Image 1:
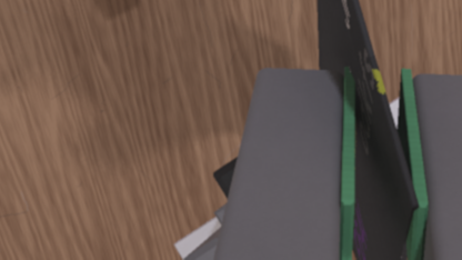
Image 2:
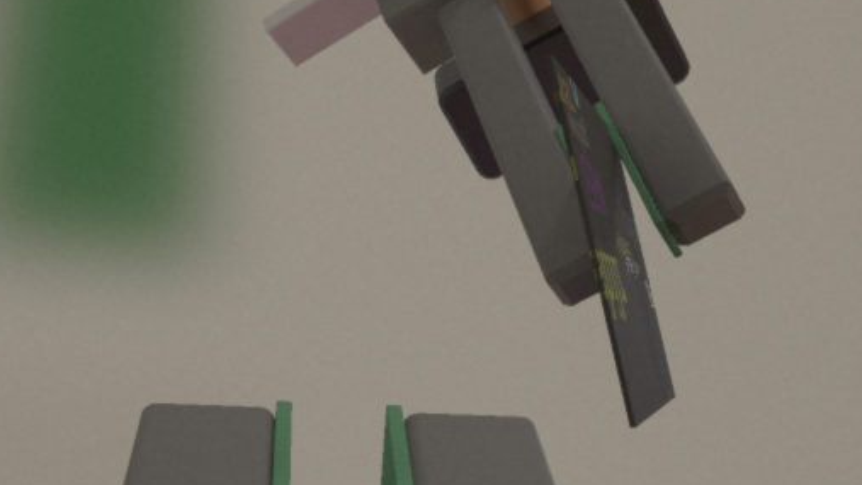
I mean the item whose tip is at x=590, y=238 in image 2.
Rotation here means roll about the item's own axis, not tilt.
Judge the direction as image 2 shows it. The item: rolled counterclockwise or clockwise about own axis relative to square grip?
Clockwise
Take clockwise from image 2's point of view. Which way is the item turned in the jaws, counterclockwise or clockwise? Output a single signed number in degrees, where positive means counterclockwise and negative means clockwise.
-15
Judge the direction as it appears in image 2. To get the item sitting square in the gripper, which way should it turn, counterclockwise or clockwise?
Counterclockwise
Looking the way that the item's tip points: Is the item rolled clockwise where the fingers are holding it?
No
